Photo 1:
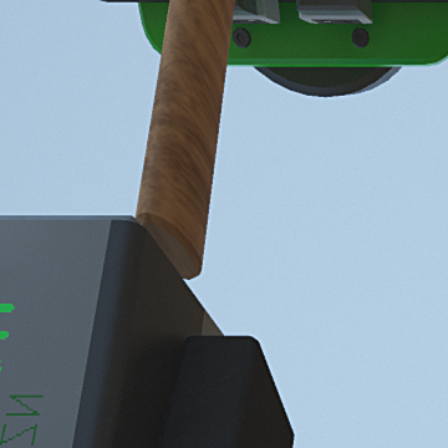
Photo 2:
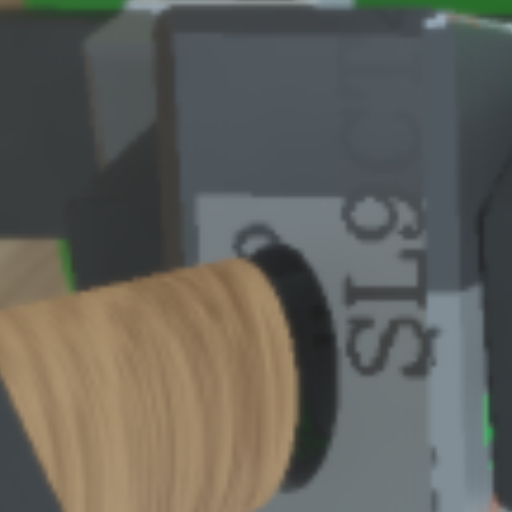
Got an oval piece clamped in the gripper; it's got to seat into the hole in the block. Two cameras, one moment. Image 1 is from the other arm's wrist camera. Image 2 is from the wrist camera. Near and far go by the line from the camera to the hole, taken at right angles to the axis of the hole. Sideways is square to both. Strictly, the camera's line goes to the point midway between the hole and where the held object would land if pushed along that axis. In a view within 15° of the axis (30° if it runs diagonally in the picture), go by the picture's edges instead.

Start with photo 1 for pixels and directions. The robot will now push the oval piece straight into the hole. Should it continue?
Yes. It's lined up and straight, so guide it straight in.
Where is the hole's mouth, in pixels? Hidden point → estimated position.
(160, 314)
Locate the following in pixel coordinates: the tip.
(169, 253)
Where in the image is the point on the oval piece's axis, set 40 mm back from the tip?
(198, 45)
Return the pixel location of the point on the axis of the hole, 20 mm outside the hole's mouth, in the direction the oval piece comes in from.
(177, 197)
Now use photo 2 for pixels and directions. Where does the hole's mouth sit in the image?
(281, 369)
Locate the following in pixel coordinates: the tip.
(243, 384)
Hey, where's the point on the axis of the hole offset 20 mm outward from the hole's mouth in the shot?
(203, 401)
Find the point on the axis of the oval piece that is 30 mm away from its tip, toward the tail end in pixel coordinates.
(102, 444)
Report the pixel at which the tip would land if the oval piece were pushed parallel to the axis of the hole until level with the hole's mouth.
(281, 369)
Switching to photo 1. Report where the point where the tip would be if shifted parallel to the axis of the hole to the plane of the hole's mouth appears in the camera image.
(160, 314)
